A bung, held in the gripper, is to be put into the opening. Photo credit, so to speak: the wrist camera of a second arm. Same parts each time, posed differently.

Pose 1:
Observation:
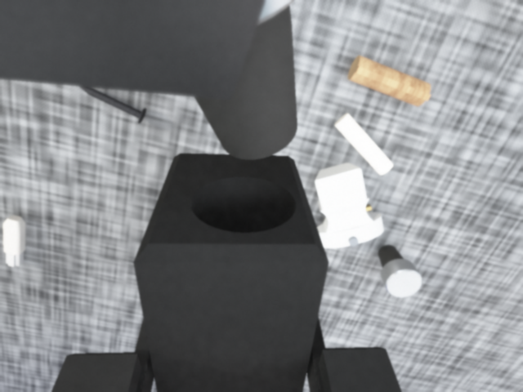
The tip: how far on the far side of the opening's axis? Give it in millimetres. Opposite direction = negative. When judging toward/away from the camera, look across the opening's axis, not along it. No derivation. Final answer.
11
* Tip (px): (258, 130)
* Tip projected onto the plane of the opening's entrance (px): (256, 177)
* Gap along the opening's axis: 12 mm

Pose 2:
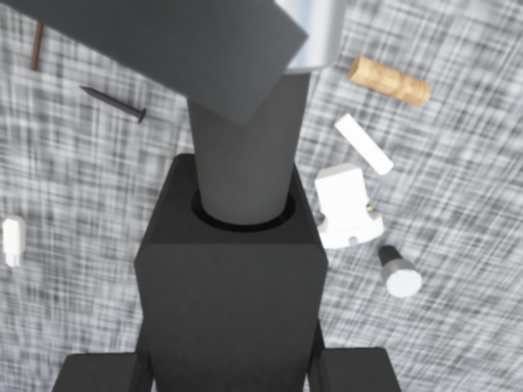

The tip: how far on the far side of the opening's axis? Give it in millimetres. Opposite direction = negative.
0
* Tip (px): (243, 200)
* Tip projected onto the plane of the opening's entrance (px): (243, 201)
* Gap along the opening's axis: 0 mm

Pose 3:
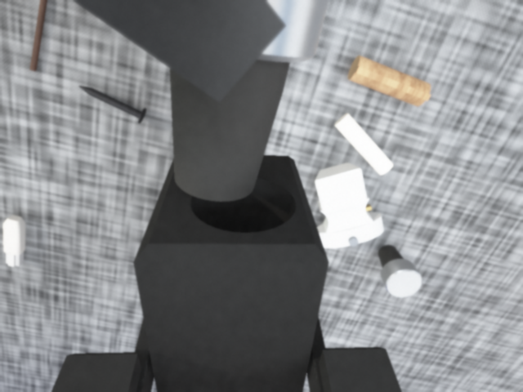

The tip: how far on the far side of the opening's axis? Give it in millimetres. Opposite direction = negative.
6
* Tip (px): (215, 180)
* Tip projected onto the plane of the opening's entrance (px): (215, 187)
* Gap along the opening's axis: 2 mm

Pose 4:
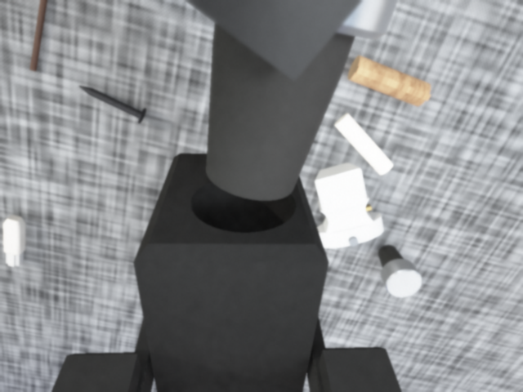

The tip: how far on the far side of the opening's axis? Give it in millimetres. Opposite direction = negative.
-2
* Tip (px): (250, 175)
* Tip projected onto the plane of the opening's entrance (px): (249, 206)
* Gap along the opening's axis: 7 mm

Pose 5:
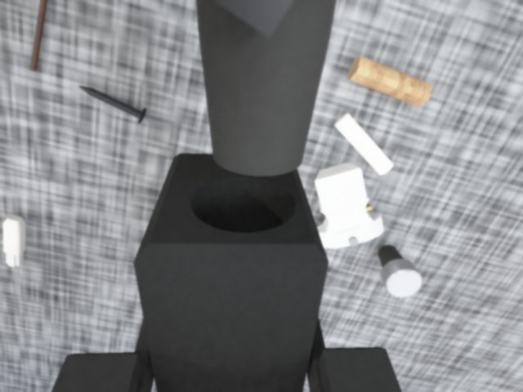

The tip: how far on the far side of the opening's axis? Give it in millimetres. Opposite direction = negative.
0
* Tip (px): (257, 155)
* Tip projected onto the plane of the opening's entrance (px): (255, 201)
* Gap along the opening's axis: 10 mm

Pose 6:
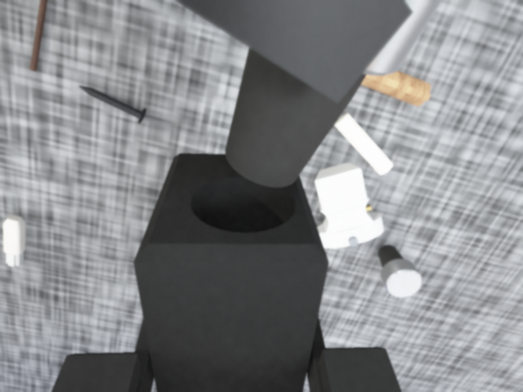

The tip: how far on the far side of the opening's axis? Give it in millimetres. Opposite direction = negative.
9
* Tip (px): (262, 160)
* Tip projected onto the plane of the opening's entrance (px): (261, 182)
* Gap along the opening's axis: 5 mm

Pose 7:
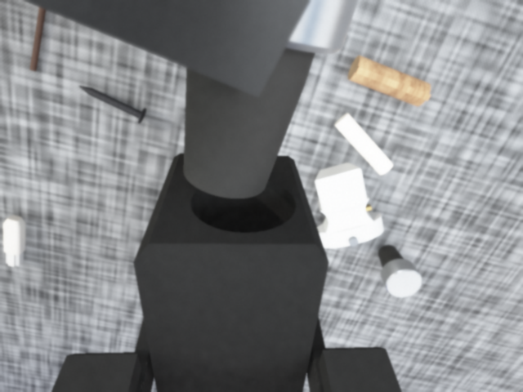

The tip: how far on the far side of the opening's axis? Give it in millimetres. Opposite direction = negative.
3
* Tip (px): (225, 175)
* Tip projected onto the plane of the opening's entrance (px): (225, 194)
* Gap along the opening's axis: 4 mm

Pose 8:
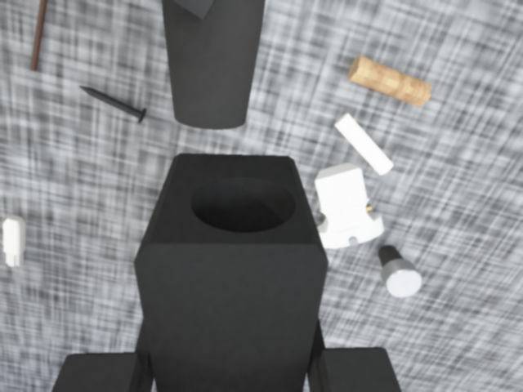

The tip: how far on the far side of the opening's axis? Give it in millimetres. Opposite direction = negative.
22
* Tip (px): (210, 118)
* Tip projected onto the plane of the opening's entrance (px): (211, 157)
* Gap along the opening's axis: 11 mm
